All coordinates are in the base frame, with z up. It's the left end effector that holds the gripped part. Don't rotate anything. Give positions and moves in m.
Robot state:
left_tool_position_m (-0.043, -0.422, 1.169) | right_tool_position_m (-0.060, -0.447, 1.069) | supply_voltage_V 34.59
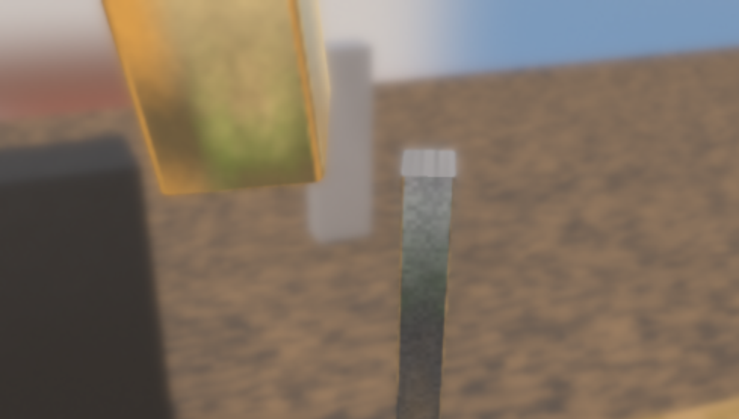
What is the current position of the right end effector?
(-0.060, -0.447, 1.069)
